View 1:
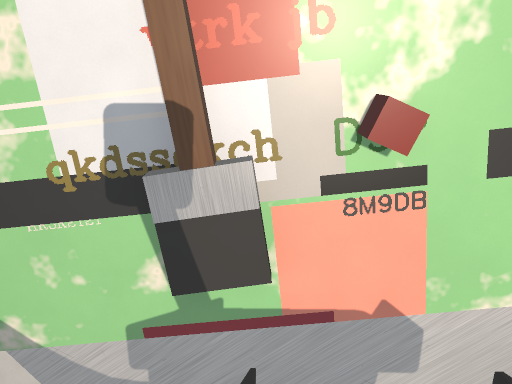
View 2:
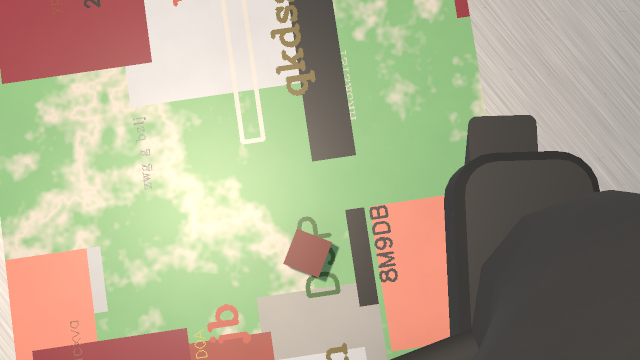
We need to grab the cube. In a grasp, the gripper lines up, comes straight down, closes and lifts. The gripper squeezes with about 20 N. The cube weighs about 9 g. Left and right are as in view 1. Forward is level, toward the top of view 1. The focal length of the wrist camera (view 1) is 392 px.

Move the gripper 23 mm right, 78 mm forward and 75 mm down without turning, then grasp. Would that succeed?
Yes
